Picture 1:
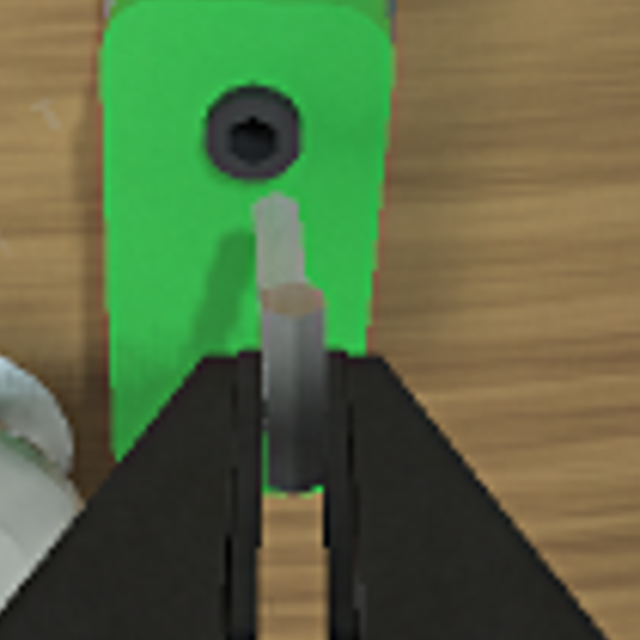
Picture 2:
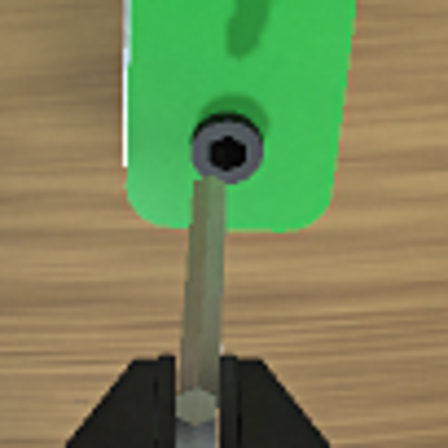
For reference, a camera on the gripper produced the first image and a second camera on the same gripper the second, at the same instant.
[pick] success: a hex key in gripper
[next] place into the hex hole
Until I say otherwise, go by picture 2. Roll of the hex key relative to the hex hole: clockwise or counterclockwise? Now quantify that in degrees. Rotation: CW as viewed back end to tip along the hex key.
Hard to tell from this view: somewhere between 15° clockwise and 18° counterclockwise. I'd look again from closer, or from another side.

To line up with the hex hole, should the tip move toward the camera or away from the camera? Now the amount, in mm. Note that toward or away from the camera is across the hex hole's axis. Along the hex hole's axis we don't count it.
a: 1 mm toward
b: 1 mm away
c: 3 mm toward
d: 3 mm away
b

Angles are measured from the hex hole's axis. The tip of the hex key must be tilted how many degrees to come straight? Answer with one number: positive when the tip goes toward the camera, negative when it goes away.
-8°

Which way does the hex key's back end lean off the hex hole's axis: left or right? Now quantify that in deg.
left, 3°

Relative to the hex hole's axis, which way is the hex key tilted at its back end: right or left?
left
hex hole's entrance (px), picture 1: (253, 141)
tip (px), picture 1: (276, 212)
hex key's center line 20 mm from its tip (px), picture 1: (286, 348)
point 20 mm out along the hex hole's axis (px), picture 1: (246, 287)
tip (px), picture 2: (210, 188)
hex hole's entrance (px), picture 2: (227, 153)
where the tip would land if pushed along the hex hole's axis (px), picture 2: (209, 146)
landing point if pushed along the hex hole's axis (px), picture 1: (277, 150)
